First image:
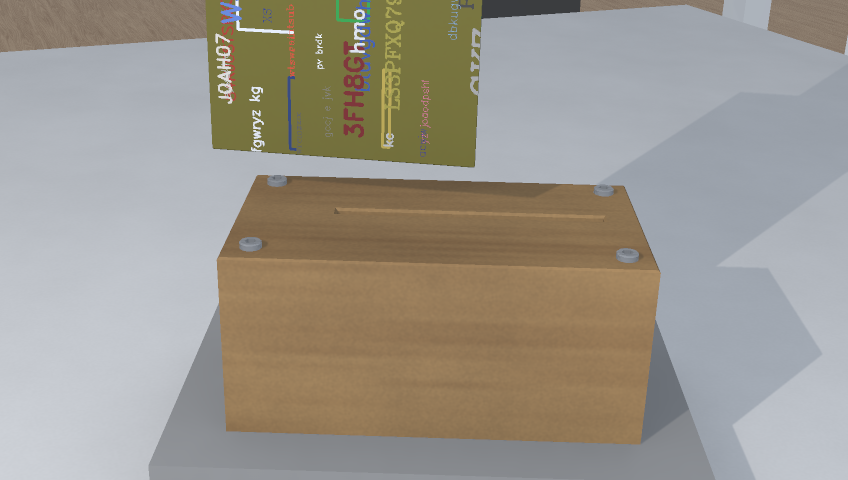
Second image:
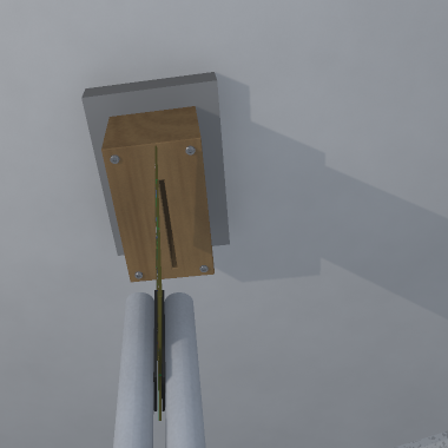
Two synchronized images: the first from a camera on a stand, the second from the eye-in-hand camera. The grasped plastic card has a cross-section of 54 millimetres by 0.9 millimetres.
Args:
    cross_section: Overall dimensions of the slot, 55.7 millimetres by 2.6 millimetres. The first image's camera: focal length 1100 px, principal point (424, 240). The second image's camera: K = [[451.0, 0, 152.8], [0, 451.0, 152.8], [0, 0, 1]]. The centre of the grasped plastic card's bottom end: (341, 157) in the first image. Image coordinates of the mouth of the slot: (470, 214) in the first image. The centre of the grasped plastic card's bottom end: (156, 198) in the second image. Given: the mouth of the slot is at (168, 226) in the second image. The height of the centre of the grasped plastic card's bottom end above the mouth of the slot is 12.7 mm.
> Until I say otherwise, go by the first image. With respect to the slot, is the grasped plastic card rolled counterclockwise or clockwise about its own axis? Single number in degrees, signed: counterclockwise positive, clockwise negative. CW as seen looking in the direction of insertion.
-8
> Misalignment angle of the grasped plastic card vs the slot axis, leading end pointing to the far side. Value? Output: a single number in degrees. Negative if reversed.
-1
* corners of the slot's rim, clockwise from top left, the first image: (337, 208), (603, 216), (605, 221), (336, 213)
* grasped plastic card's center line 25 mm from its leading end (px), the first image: (341, 34)
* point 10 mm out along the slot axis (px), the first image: (472, 169)
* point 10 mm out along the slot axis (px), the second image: (169, 239)
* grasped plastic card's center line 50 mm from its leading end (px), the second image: (158, 276)
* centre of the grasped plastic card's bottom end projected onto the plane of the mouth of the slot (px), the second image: (156, 183)
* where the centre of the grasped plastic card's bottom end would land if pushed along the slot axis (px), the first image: (342, 215)
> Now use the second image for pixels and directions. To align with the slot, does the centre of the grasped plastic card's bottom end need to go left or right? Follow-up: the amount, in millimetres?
right, 6 mm
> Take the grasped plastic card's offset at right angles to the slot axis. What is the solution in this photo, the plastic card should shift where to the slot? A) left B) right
B
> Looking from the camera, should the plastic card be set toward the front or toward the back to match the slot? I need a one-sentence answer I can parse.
It should be set toward the back.
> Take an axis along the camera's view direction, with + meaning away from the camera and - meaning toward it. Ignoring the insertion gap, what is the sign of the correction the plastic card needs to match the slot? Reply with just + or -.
+
